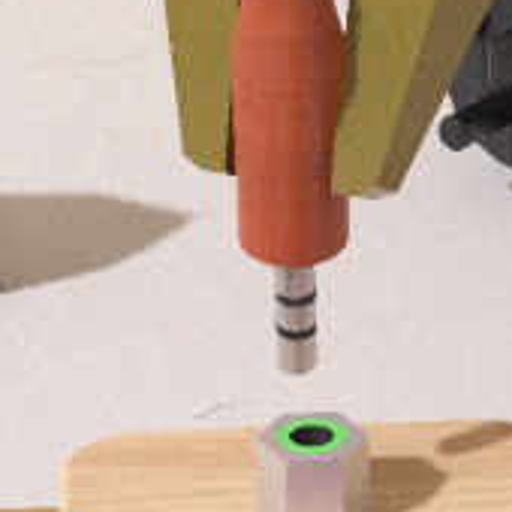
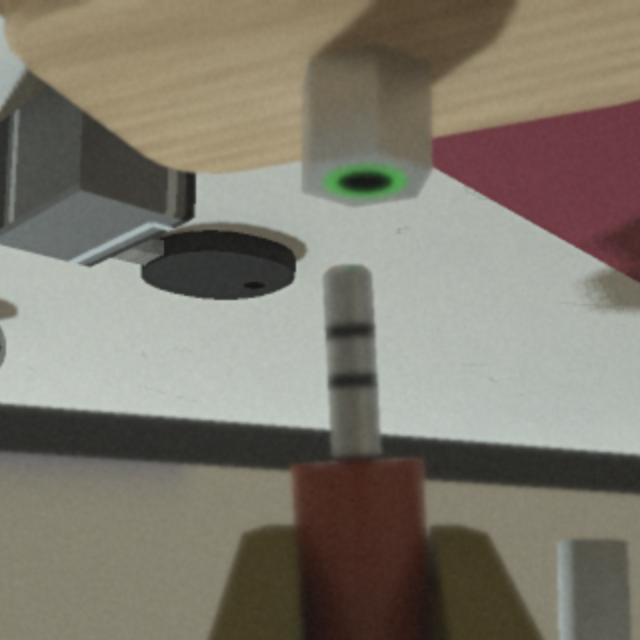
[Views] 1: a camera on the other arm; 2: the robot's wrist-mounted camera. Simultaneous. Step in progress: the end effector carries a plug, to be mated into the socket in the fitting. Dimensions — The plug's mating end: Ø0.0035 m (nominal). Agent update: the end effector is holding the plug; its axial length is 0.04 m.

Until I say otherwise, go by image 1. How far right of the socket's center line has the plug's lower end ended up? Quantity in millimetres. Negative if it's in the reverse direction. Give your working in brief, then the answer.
Tip at (297, 366), socket at (312, 436)
Gap along the axis ≈ 6.6 mm
Pushed straight in, it lands at (299, 433)
Its miss has a component of 12.9 px left
Scale that way ≈ 11.31 px/mm
Offset = 12.9 / 11.31 = 1.1 mm
Answer: -1.1
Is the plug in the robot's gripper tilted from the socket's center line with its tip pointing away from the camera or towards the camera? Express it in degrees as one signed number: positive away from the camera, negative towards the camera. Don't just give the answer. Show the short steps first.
Tip at (297, 366)
30 mm back along its center line: (289, 74)
If it were straight, that would be at (290, 44)
The difference has a component of 24.1 px towards the camera
At about 4.51 px/mm, that's 24.1 / 4.51 = 5.3 mm
Its tail end leans asin(5.3 / 30) = 10° that way, so its tip points away from the camera
Answer: 10
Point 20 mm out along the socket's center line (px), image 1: (307, 229)
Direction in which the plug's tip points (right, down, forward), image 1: [0.02, 0.80, 0.60]
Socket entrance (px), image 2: (365, 181)
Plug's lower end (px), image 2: (346, 267)
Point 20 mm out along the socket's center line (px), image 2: (364, 452)
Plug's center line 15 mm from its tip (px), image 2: (357, 475)
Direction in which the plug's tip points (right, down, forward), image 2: [-0.05, -1.00, -0.01]
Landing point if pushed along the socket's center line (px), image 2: (347, 180)
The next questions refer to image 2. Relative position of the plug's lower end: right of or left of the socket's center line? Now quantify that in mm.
1.3 mm left
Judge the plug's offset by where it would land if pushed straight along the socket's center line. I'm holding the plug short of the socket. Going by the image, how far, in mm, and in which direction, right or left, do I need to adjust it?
1.3 mm, right
